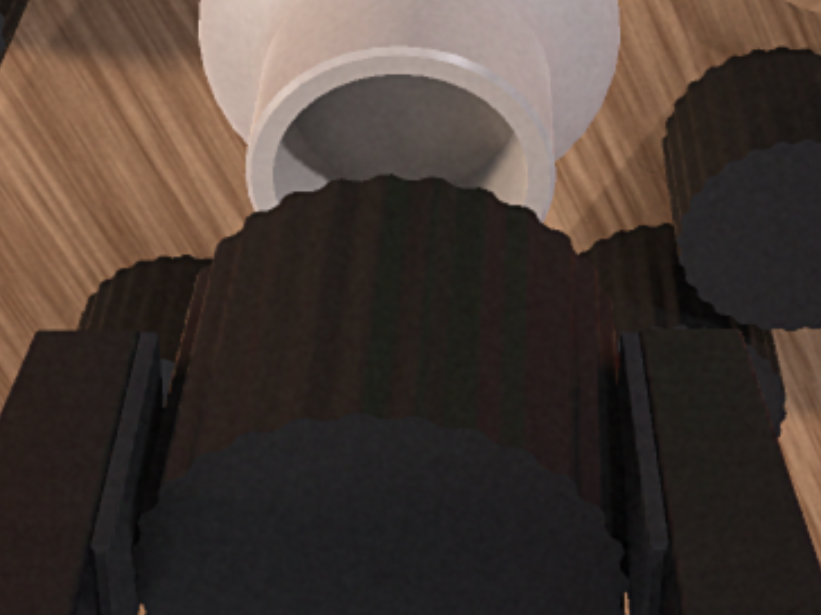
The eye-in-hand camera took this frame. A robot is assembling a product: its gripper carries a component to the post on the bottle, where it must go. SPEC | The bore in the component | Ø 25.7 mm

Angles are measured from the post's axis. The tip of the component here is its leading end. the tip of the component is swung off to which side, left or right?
right
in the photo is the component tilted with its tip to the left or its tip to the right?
right
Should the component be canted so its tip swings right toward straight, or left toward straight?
Left
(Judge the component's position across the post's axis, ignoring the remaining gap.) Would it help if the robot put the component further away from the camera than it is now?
No
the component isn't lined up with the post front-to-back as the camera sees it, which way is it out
back, away from the camera
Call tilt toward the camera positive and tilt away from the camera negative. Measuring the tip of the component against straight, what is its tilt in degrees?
+3.4°
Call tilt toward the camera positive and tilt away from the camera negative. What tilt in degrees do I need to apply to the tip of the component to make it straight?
-3.4°
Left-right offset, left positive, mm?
-0.9 mm
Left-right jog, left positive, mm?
0.9 mm
